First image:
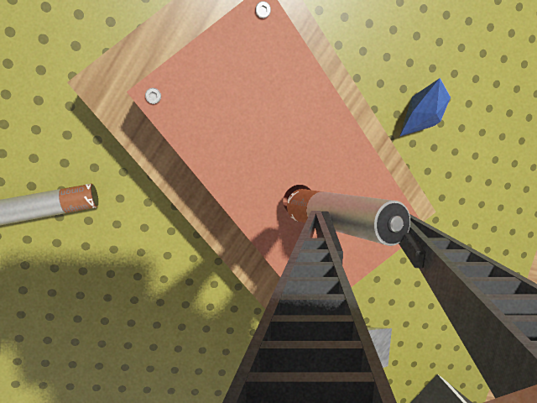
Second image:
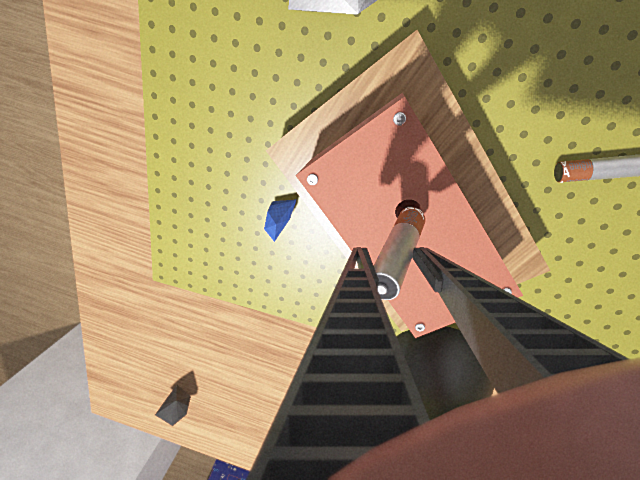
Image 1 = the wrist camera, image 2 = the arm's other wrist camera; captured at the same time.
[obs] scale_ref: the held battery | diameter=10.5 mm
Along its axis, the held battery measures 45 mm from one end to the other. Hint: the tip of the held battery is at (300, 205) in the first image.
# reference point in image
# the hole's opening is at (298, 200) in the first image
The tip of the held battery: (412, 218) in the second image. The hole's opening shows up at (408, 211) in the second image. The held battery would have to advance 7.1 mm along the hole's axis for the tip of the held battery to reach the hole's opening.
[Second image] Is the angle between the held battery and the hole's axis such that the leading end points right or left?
right
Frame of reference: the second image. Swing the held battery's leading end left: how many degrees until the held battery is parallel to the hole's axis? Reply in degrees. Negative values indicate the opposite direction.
15
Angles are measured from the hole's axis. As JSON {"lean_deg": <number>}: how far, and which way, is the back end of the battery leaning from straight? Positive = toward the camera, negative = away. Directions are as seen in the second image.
{"lean_deg": -4}
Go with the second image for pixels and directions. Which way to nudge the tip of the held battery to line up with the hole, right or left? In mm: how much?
1.1 mm left
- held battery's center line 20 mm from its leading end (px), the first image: (335, 212)
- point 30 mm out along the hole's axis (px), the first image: (327, 226)
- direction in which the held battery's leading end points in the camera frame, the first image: [-0.41, -0.09, 0.91]
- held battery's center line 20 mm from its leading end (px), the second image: (400, 245)
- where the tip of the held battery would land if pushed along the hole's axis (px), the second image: (411, 212)
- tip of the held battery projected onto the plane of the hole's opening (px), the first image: (295, 200)
